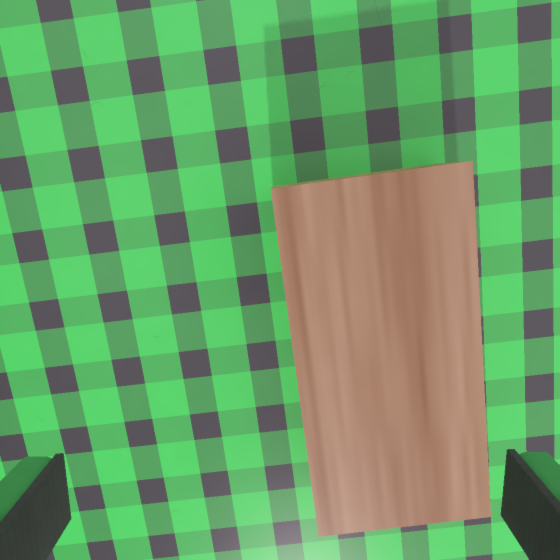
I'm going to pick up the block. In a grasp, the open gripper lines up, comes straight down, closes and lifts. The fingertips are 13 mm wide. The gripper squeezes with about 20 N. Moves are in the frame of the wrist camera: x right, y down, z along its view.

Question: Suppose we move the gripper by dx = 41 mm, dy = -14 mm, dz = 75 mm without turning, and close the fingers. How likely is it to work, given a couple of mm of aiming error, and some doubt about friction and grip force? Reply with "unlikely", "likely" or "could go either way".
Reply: could go either way
